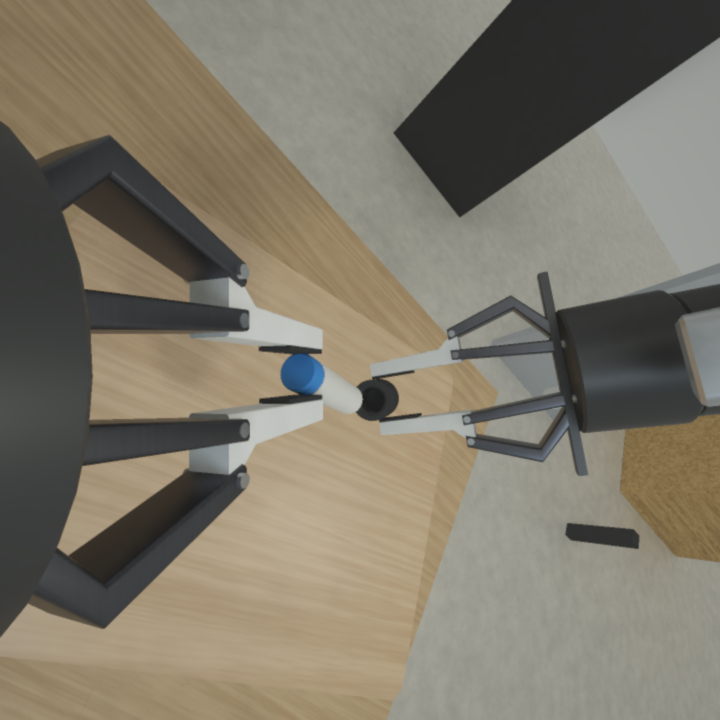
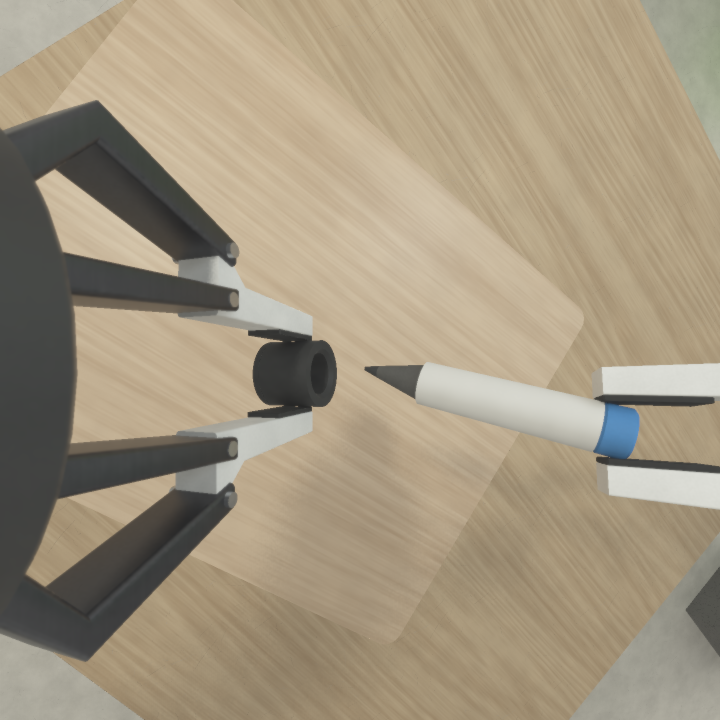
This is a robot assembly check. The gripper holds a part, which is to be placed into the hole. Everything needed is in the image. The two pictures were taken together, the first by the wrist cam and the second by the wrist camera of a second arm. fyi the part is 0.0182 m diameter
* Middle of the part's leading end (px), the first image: [360, 406]
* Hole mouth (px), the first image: [371, 400]
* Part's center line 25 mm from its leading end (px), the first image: [349, 400]
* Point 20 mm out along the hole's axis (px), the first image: [364, 402]
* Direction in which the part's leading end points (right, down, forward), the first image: [0.28, 0.26, 0.92]
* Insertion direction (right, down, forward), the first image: [0.29, 0.03, 0.96]
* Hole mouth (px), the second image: [322, 373]
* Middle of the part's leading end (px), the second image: [365, 368]
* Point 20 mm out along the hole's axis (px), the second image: [363, 373]
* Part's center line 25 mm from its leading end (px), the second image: [417, 381]
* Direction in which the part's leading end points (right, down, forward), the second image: [-0.89, -0.22, 0.41]
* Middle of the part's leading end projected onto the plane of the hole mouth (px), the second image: [326, 368]
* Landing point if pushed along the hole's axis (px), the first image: [367, 404]
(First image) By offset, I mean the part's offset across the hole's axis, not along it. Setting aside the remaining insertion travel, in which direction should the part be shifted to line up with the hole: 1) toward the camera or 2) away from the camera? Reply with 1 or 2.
1
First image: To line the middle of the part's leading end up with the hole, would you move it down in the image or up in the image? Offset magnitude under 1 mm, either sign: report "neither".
Up
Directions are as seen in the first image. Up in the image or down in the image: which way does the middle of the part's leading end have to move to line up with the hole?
Up
